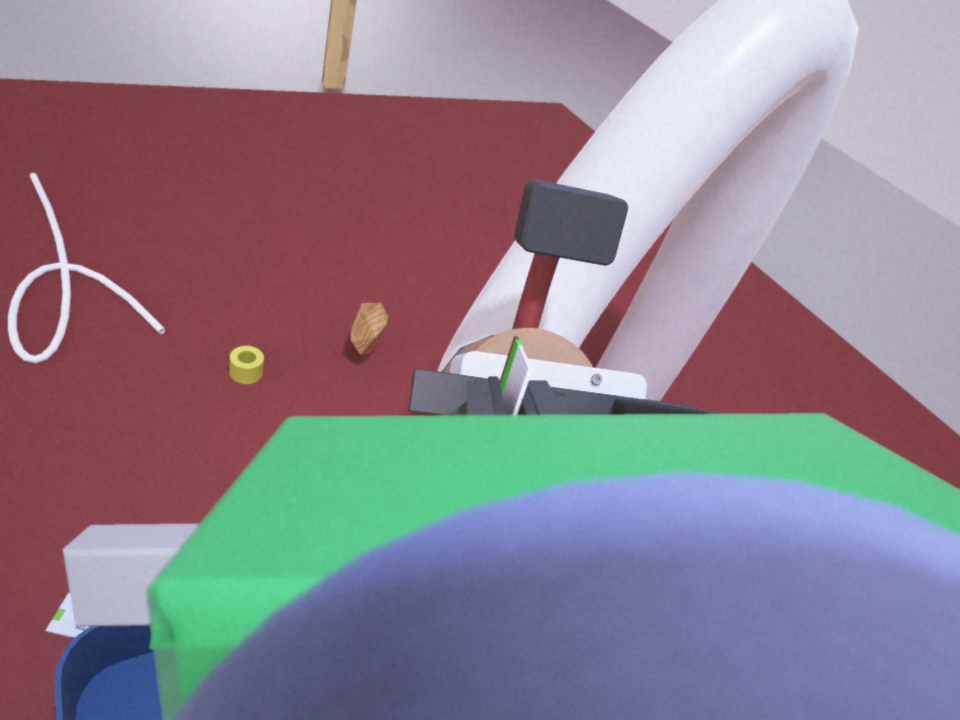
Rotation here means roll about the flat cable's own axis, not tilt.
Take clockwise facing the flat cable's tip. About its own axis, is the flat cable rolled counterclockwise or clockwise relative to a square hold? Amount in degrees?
17 degrees counterclockwise
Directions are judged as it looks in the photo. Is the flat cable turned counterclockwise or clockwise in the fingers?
clockwise
